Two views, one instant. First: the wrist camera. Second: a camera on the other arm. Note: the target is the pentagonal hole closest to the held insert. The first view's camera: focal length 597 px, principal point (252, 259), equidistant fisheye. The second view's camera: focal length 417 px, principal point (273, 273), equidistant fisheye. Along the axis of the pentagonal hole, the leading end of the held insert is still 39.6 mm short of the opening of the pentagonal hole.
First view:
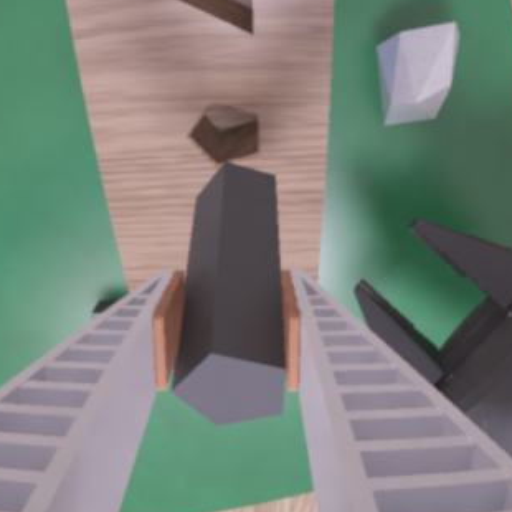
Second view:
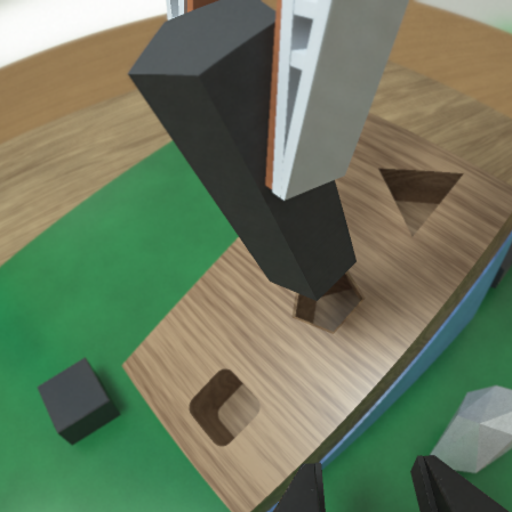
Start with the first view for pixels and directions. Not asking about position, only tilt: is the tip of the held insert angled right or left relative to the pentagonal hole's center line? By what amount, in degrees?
0 deg
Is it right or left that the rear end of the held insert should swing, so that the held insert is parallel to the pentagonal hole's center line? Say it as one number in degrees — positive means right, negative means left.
0
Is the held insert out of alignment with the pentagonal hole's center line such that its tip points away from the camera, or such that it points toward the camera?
away
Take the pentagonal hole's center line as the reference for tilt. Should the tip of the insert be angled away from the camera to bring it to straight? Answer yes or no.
no
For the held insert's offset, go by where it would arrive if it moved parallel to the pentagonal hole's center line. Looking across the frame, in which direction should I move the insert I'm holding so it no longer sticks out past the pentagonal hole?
To the left.
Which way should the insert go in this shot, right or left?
It should go left.
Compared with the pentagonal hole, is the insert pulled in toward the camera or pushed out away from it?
Pulled in
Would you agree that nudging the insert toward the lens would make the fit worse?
Yes
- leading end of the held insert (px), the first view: (239, 197)
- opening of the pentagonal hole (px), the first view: (227, 135)
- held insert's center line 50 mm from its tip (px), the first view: (236, 303)
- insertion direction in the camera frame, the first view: [0.00, -0.69, 0.72]
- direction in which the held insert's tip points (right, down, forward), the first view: [0.00, -0.64, 0.77]
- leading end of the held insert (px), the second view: (310, 259)
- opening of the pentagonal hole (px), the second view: (326, 296)
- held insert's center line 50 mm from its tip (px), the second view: (258, 146)
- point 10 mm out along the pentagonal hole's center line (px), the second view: (319, 287)
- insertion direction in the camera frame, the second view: [0.35, 0.40, 0.85]
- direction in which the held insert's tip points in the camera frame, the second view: [0.29, 0.45, 0.84]
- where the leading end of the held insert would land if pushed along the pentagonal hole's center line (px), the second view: (337, 302)
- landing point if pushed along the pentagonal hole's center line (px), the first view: (241, 133)
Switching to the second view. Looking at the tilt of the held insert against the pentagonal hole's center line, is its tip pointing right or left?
left
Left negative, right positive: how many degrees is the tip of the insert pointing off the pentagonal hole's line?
-3°
